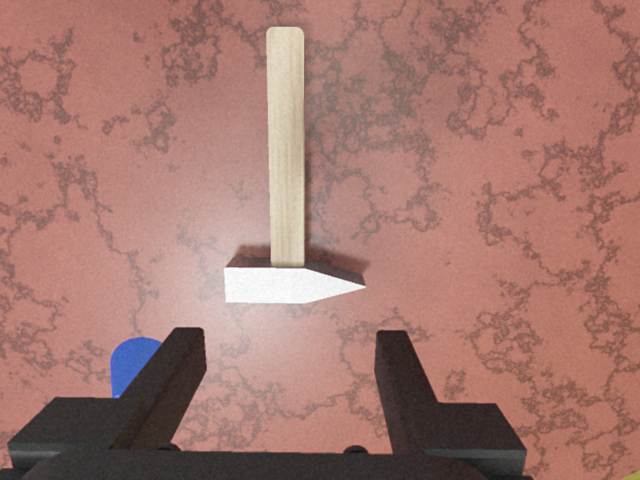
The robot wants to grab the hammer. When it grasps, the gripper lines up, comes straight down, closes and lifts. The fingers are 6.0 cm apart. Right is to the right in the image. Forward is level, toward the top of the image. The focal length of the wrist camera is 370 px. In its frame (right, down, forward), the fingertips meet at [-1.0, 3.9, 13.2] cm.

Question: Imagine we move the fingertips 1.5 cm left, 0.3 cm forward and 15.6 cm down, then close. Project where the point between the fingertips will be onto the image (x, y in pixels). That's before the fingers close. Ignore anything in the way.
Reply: [287, 236]

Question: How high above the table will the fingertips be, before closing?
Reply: 1.0 cm

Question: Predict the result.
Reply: It's held firmly, and lifts cleanly.

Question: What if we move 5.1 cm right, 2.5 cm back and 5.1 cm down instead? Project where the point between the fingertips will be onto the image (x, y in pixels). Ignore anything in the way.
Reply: [401, 340]

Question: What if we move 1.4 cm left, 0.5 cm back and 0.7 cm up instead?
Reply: [249, 375]

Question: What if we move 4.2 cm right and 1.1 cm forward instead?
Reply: [410, 323]

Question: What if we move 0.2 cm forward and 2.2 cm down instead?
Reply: [294, 317]
